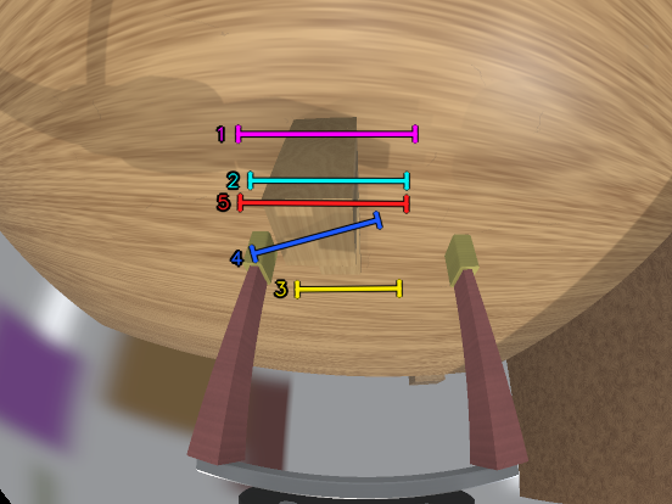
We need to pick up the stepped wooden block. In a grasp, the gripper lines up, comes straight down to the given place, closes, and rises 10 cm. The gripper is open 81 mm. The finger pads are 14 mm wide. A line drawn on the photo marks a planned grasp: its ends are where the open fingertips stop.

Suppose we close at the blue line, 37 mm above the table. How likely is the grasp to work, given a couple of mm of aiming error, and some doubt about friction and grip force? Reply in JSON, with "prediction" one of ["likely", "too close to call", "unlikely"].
{"prediction": "unlikely"}
